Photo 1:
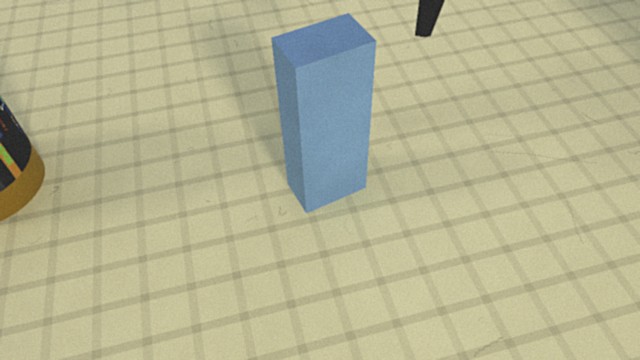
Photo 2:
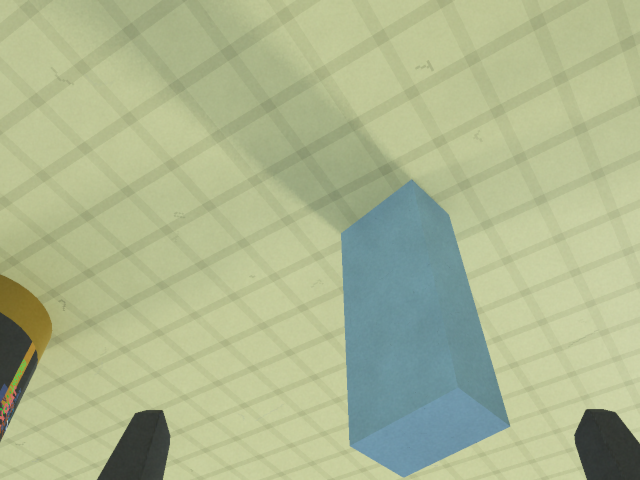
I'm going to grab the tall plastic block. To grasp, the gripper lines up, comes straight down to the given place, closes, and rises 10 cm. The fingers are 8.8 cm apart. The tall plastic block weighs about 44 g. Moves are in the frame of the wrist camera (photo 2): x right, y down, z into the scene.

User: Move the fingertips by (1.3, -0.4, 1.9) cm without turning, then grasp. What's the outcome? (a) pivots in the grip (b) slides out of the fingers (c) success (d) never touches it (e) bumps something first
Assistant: c

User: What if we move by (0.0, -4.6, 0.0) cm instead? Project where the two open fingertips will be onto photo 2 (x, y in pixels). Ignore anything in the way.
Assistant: (166, 210) and (579, 208)

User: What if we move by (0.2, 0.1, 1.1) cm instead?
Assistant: (188, 414) and (569, 413)

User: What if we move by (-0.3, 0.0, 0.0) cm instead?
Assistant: (153, 423) and (566, 422)
